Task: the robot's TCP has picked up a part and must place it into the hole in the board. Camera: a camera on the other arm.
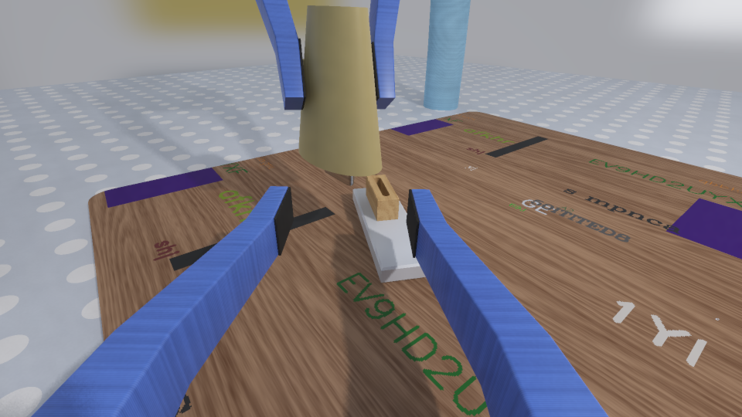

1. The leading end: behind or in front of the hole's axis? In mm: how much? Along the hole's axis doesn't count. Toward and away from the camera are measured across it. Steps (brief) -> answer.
Leading end at (338, 177), hole at (381, 186)
Gap along the axis ≈ 10.3 mm
Pushed straight in, it lands at (339, 194)
Its miss has a component of 8.4 px toward the viewer
Scale that way ≈ 0.78 px/mm
Offset = 8.4 / 0.78 = 10.8 mm
Answer: 10.8 mm in front
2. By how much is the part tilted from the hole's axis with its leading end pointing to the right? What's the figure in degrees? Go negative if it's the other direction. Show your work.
Leading end at (338, 177)
50 mm back along its center line: (337, 81)
If it were straight, that would be at (335, 81)
The difference has a component of 2.1 px to the right
At about 2.13 px/mm, that's 2.1 / 2.13 = 1.0 mm
Its tail end leans asin(1.0 / 50) = 1° that way, so its leading end points to the left
Answer: -1
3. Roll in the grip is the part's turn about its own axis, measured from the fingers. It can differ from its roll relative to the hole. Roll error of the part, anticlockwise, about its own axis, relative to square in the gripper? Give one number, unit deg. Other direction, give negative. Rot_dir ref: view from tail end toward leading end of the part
24
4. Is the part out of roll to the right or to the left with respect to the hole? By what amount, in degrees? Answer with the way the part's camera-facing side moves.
29° right
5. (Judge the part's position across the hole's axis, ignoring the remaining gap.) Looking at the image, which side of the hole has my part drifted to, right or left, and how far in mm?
Left, 24.3 mm
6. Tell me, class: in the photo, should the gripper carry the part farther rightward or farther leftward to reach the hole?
It should carry it farther rightward.
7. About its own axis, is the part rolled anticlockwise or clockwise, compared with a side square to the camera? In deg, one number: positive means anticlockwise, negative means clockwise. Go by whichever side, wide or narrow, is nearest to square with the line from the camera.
35
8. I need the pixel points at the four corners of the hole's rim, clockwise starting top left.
(373, 177), (380, 177), (390, 195), (382, 196)
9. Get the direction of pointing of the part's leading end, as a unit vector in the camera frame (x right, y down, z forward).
[-0.04, 0.87, 0.50]
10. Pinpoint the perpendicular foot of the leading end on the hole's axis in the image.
(382, 170)
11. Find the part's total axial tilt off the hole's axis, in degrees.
1
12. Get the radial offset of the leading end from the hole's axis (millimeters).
26.6
